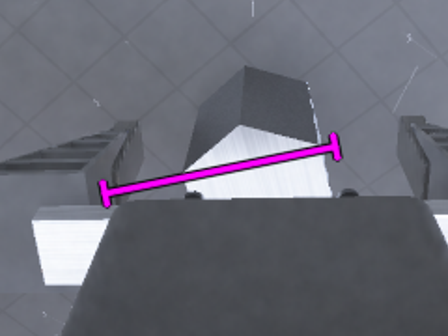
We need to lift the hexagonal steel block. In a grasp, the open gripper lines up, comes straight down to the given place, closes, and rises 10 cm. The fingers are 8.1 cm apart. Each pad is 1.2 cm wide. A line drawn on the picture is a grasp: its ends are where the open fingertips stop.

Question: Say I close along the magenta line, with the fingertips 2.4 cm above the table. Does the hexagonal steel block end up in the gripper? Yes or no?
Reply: Yes
